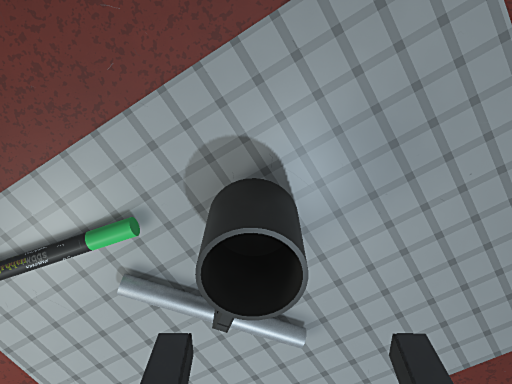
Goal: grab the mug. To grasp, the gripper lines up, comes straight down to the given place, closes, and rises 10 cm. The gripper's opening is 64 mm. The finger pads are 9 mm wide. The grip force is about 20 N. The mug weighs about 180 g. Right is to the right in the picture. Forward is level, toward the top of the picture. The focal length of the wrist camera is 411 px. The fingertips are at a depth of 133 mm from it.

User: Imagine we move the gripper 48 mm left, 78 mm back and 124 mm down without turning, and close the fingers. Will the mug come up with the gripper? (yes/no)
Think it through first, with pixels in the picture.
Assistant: Open fingertips: (156, 290) and (250, 290)
Their height above the table: 72 mm
Way in: clear.
The fingers overlap it by 5 mm from their tips.
Width at the pads: 8 mm
Once gripped, the pads press on it head-on.
Weight: about 180 g
Center of mass: (249, 246), 30 mm horizontally from the middle of where it's gripped
The pads can hold that.
Answer: yes

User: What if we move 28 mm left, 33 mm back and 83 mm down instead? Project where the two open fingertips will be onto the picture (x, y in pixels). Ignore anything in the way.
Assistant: (166, 273) and (285, 273)

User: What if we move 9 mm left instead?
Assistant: (166, 343) and (363, 344)

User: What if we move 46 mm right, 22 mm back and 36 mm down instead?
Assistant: (317, 319) and (468, 320)

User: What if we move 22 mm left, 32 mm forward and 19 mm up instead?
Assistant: (84, 305) and (340, 305)

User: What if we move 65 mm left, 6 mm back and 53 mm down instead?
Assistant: (65, 262) and (208, 263)

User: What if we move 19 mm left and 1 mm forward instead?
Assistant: (135, 342) and (332, 342)

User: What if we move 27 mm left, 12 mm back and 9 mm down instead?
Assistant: (123, 349) and (302, 350)
